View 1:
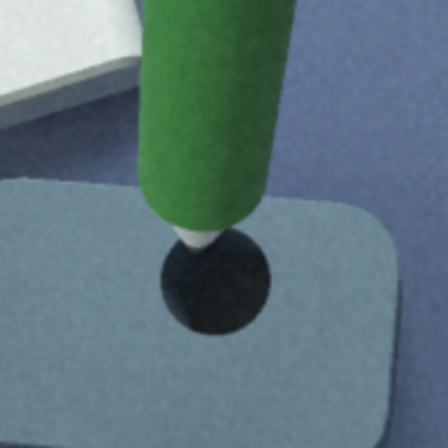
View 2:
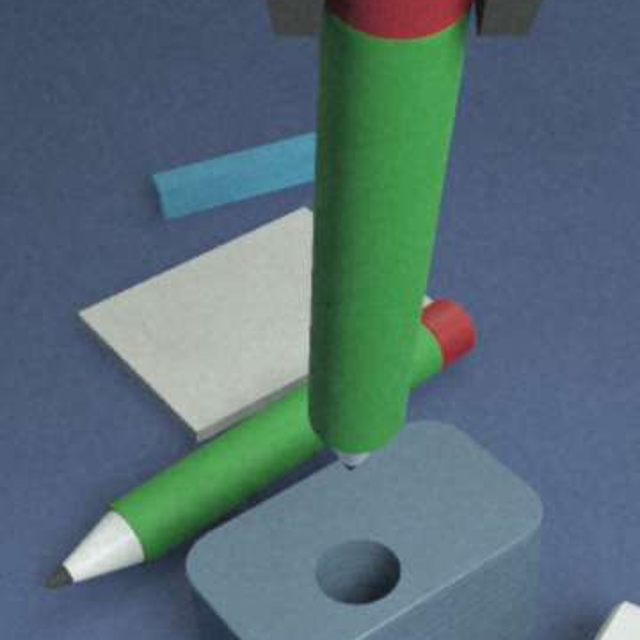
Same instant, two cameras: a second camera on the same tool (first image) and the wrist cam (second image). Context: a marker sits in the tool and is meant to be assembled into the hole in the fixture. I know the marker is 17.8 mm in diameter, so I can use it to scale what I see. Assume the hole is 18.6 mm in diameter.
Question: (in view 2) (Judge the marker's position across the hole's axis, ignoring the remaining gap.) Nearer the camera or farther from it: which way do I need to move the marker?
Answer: Farther from it.
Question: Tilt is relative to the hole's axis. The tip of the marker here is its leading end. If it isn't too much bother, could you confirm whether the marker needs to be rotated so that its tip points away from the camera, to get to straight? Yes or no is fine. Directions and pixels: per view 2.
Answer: No
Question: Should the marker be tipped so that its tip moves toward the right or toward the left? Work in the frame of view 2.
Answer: Its tip should move toward the right.
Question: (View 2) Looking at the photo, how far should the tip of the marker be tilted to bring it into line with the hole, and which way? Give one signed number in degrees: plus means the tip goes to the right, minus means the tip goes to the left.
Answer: 4.2°
